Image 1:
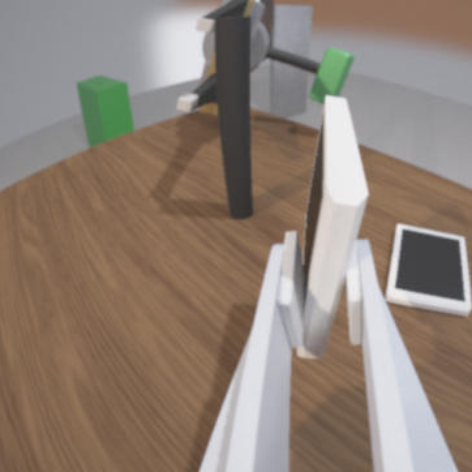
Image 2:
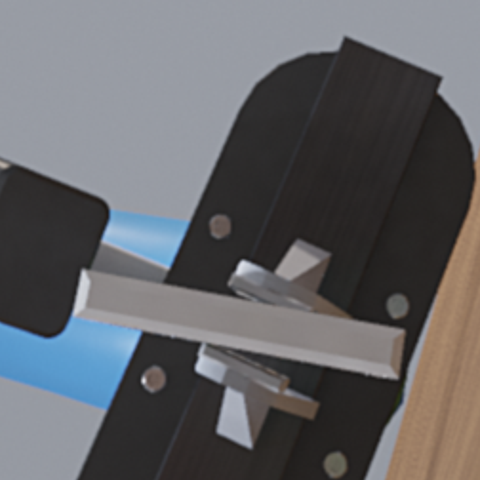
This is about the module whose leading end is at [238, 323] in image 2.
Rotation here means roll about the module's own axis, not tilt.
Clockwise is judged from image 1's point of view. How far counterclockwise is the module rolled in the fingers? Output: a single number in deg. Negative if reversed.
-13.4
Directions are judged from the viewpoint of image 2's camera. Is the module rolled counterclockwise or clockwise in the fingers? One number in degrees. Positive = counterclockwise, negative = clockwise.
+13.4
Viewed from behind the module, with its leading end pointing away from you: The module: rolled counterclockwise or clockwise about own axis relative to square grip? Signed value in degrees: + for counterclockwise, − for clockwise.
-13.4
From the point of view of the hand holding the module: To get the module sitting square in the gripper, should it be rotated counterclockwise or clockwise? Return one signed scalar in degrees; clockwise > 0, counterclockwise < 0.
-13.4
